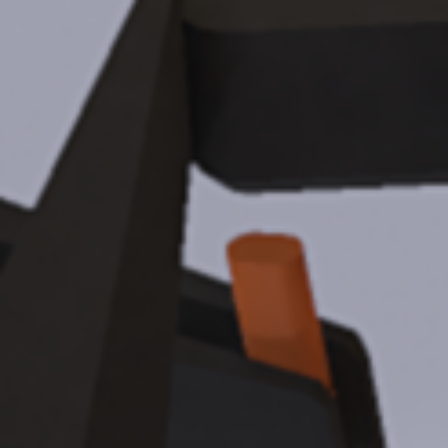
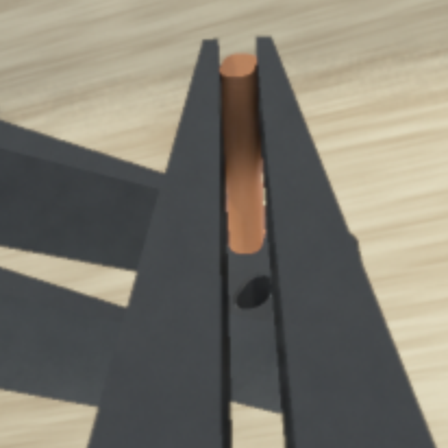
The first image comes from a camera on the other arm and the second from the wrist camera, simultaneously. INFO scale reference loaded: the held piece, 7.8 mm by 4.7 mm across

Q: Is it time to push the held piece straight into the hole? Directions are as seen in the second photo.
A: Not yet. Tilt the held piece's rear end 10 degrees left, pivoting on its leading end. Twist it 20 degrees clockwise, as seen from its rear end. Move the held piece 0.7 mm left and 4.7 mm farther from the camera. Then guide it straight in.

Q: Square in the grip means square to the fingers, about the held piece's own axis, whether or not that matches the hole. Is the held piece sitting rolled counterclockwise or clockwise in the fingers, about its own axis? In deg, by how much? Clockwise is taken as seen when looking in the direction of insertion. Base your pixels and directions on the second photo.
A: Clockwise, 11 degrees

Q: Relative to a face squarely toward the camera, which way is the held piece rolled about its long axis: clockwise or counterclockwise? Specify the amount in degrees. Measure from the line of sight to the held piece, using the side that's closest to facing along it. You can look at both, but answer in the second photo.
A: Clockwise, 11 degrees
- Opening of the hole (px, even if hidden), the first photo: (290, 140)
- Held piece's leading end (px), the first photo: (264, 247)
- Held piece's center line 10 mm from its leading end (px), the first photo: (281, 332)
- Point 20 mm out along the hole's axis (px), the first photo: (302, 334)
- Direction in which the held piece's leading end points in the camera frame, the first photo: [-0.16, -0.90, -0.40]
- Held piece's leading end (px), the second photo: (247, 238)
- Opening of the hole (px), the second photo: (255, 289)
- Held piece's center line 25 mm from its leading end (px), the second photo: (239, 84)
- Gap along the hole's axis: 12.6 mm
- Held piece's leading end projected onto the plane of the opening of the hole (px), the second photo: (264, 307)
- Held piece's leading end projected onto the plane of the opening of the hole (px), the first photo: (256, 126)

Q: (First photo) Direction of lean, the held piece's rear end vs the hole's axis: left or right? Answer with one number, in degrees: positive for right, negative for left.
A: +6

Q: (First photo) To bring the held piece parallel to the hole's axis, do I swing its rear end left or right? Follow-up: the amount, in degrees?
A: Left, 6 degrees

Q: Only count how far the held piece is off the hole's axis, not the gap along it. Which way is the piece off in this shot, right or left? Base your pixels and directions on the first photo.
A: It's off to the left.
